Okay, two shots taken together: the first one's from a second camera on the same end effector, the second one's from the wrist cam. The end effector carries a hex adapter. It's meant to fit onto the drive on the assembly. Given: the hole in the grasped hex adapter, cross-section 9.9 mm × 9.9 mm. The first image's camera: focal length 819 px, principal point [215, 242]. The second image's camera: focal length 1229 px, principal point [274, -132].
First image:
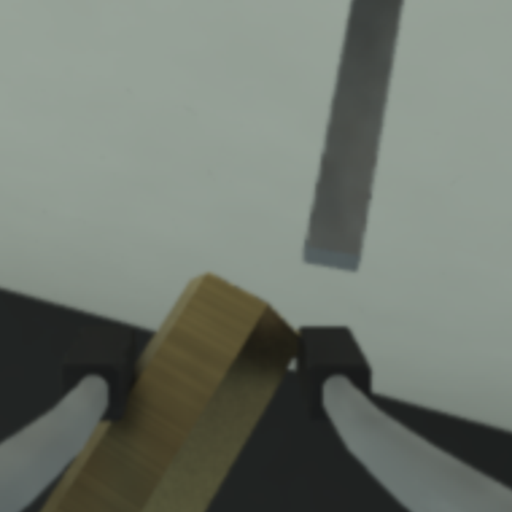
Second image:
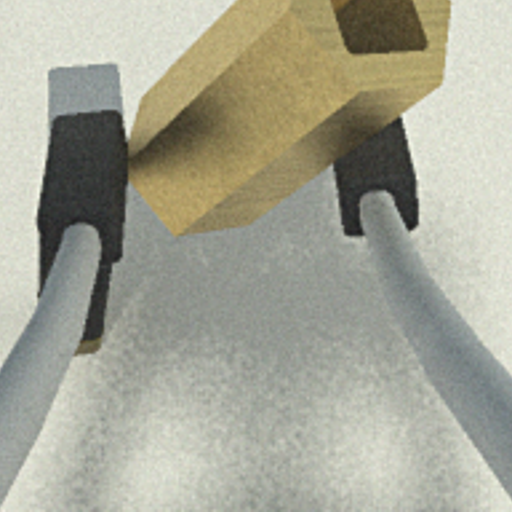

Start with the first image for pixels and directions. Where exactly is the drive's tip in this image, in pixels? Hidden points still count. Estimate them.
[331, 259]

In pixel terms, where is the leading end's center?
[246, 307]

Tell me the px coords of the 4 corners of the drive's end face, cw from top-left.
[303, 245], [362, 256], [356, 272], [302, 262]

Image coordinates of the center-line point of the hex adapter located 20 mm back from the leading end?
[173, 426]

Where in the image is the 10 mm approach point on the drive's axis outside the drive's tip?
[320, 316]

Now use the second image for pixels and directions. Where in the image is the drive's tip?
[86, 97]

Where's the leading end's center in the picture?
[193, 161]

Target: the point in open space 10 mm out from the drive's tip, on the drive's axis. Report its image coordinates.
[88, 62]

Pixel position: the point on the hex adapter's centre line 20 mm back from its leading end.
[273, 92]

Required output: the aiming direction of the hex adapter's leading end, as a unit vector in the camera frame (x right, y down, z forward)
[-0.47, 0.53, 0.70]

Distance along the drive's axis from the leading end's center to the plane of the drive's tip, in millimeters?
15 mm

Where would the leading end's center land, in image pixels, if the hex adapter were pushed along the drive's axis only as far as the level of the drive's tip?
[181, 206]

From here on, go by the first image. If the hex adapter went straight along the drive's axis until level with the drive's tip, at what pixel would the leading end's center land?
[265, 215]

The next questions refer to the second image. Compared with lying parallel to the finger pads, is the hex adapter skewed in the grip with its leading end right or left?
Left

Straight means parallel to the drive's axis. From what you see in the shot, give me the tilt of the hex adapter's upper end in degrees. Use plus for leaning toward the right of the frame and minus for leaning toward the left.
19°

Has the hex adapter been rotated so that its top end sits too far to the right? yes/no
yes

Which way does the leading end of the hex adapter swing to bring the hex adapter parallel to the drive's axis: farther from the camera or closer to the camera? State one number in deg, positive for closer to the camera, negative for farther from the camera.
-2

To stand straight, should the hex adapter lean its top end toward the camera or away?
toward

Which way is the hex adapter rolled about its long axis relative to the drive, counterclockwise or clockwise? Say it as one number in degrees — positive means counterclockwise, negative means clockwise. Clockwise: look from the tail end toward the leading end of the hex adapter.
8

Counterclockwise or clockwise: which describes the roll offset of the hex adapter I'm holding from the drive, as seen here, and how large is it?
Counterclockwise, 8°.

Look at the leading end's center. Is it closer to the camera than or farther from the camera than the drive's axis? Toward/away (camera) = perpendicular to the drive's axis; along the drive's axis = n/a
Closer

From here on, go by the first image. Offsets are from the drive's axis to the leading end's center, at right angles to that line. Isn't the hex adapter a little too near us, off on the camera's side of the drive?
Yes

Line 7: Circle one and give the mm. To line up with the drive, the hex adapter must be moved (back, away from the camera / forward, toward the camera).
Back, away from the camera, 16 mm
